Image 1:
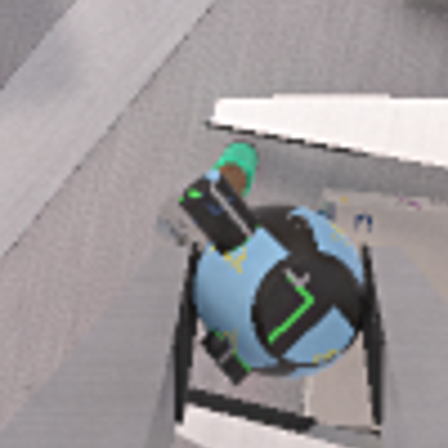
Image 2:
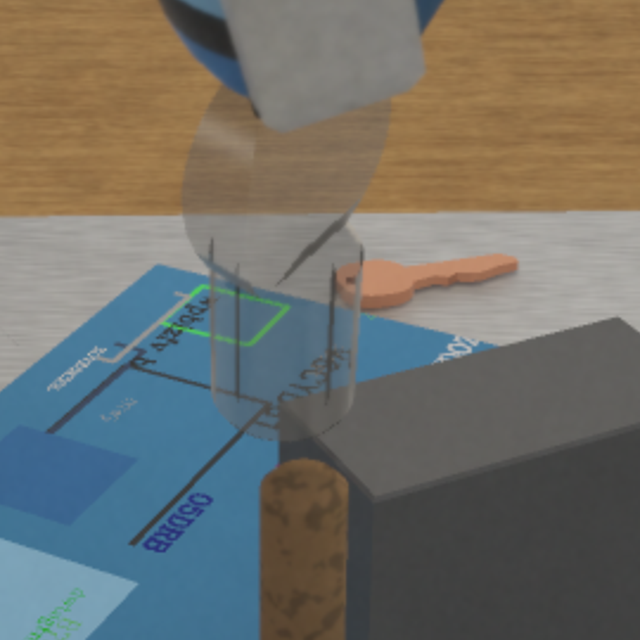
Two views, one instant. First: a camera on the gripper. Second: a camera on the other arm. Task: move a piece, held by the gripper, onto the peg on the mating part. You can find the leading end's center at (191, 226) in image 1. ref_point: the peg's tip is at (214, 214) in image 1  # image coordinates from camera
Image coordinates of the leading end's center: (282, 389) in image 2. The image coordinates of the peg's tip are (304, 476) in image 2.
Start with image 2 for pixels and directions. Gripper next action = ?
Swing the piece's rear end 17 degrees away from the camera, pivoting on its leading end. Move the piece 1.8 mm right and 2.9 mm toward the camera. Then slide it straight on.
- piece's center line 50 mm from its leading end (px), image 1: (292, 297)
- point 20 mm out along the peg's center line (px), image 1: (207, 230)
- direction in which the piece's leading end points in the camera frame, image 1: [-0.32, 0.00, 0.95]
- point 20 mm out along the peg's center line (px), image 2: (307, 249)
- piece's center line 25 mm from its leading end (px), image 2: (289, 148)
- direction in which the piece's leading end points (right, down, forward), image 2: [0.01, 0.69, 0.72]
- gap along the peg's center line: 6.2 mm
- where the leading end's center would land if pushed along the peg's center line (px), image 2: (282, 455)
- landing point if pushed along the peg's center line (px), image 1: (194, 221)
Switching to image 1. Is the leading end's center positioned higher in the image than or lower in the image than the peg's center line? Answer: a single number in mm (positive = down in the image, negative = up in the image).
1.0
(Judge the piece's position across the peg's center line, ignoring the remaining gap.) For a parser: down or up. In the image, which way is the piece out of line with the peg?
down
